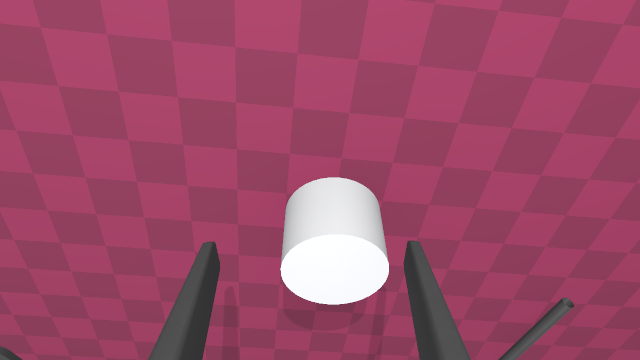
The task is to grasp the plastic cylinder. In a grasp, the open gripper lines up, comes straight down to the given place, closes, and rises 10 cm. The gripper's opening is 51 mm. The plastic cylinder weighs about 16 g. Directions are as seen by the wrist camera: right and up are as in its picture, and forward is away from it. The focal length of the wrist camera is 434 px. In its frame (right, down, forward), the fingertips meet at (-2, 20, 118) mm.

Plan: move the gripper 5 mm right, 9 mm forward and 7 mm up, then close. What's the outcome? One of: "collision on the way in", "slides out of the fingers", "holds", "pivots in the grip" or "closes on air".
holds

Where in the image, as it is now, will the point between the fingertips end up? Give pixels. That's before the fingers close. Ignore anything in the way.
(329, 225)

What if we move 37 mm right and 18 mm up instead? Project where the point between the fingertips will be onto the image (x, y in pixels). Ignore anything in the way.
(446, 186)

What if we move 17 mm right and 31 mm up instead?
(372, 139)
